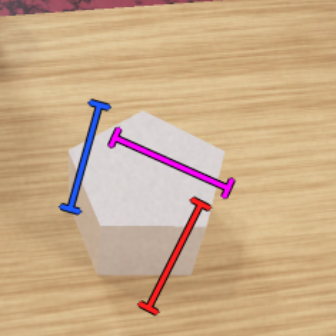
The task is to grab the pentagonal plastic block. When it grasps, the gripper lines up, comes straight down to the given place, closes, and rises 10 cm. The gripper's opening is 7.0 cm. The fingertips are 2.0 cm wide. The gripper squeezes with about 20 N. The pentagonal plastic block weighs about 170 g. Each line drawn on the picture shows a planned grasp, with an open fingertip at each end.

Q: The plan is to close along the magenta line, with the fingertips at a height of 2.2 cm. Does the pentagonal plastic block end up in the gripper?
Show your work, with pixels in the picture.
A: Open fingertips: (114, 137) and (228, 188)
Way in: clear.
The fingers overlap it by 2.3 cm from their tips.
Width at the pads: 5.8 cm
Once gripped, the pads press on it about 20° from head-on.
Weight: about 170 g
Center of mass: (143, 197), 3.0 cm horizontally from the middle of where it's gripped
The pads can hold that.
Answer: Yes.
